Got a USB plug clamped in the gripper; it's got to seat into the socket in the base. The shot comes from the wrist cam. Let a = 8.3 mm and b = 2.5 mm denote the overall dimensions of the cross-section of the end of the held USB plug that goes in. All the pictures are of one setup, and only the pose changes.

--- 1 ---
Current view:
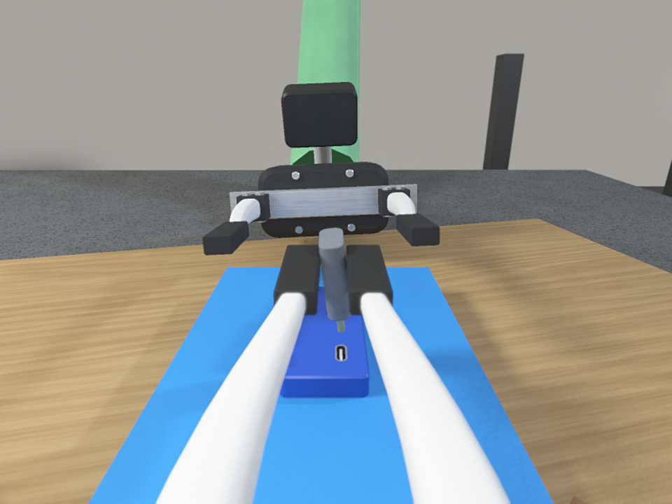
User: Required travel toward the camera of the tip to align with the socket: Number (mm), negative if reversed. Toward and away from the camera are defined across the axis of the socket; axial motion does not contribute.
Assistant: +0.2
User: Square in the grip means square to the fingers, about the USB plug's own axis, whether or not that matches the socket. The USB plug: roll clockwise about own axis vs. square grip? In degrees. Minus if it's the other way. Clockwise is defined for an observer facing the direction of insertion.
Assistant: 0
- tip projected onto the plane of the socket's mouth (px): (341, 352)
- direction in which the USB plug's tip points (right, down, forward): [0.10, 0.87, 0.49]

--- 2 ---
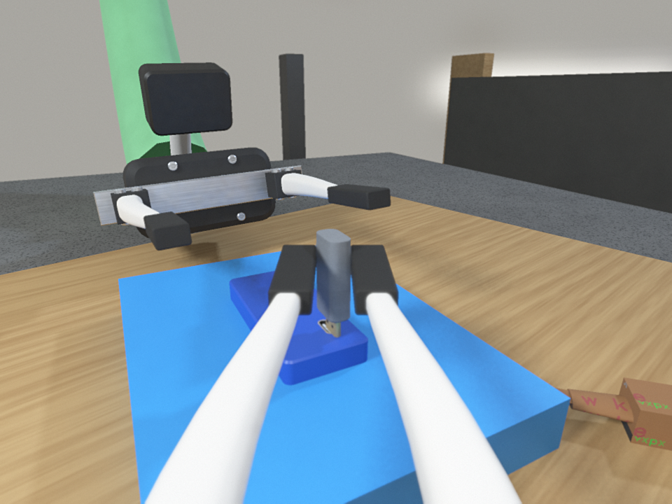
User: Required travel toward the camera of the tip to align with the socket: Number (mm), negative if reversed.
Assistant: -3.5
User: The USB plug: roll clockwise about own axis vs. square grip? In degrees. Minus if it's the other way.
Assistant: -26
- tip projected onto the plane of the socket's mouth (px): (333, 332)
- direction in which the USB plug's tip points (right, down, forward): [0.00, 0.94, 0.35]

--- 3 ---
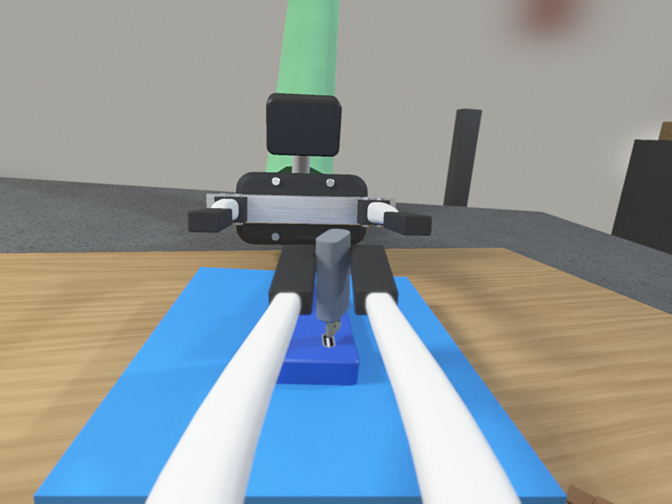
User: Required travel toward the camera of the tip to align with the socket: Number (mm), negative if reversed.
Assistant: +0.6
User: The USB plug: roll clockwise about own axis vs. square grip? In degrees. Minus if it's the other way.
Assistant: +25
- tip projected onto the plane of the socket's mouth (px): (332, 340)
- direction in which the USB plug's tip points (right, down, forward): [0.00, 0.94, 0.35]

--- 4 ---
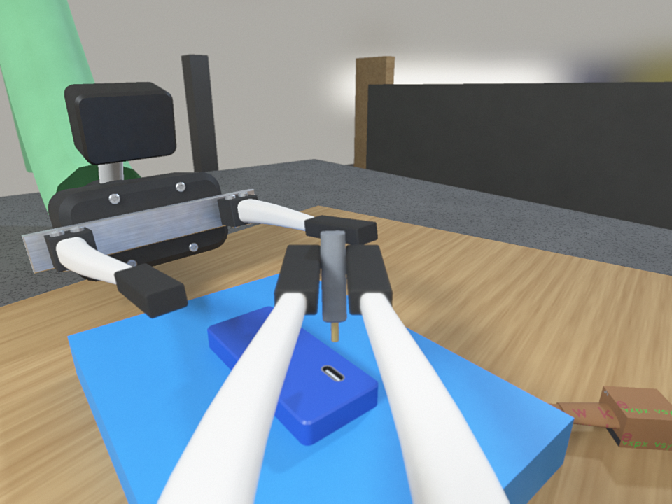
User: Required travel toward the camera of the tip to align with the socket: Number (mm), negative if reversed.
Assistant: +1.1
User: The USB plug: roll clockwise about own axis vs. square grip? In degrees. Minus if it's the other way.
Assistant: 0
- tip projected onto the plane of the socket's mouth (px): (335, 371)
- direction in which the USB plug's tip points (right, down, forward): [0.02, 0.99, 0.13]

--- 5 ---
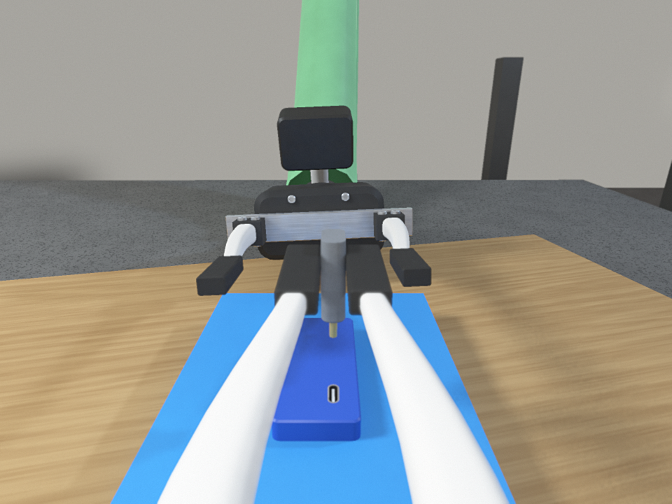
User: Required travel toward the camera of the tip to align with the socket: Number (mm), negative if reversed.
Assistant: 0.0
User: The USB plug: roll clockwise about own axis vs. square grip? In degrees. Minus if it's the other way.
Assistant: 0
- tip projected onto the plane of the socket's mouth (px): (333, 393)
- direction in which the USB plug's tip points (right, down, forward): [0.00, 0.94, 0.35]

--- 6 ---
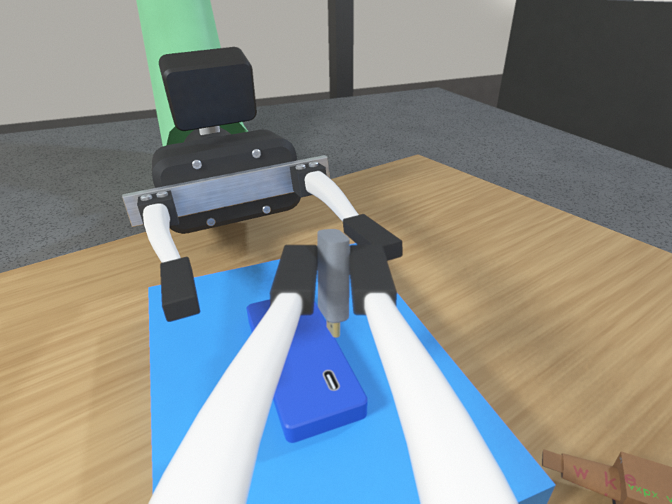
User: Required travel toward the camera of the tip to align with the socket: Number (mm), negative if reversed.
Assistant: +0.9
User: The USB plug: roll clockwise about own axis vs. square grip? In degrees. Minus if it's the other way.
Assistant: -19
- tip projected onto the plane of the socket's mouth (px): (334, 378)
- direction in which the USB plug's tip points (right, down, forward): [0.00, 0.94, 0.35]

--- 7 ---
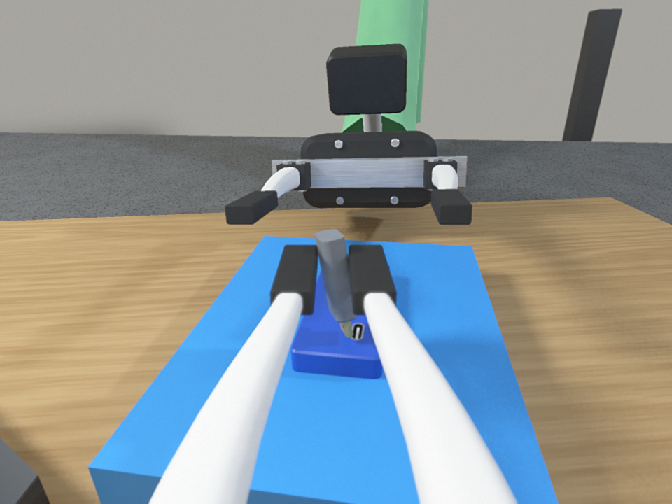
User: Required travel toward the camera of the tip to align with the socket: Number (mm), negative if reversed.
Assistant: -3.7
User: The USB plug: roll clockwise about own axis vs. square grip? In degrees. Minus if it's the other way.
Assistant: -14
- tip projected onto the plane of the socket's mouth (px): (347, 337)
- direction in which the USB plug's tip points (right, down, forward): [0.18, 0.94, 0.30]

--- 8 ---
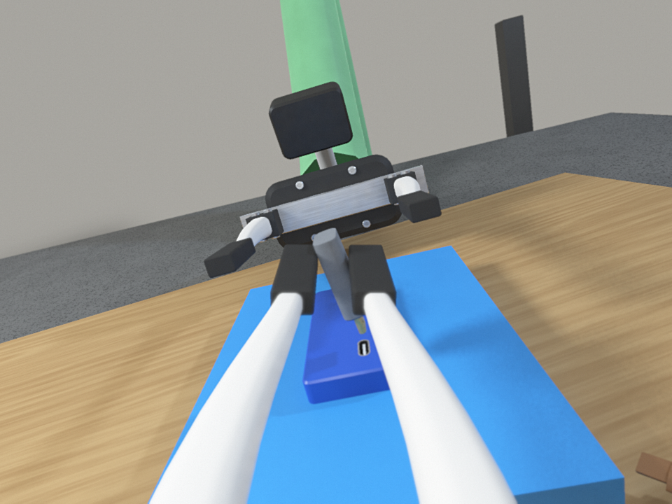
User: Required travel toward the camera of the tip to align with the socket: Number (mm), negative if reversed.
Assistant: -0.5
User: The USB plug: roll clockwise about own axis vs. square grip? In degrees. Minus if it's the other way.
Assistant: 0
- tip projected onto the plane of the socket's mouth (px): (367, 347)
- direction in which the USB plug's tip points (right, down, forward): [0.37, 0.88, 0.29]
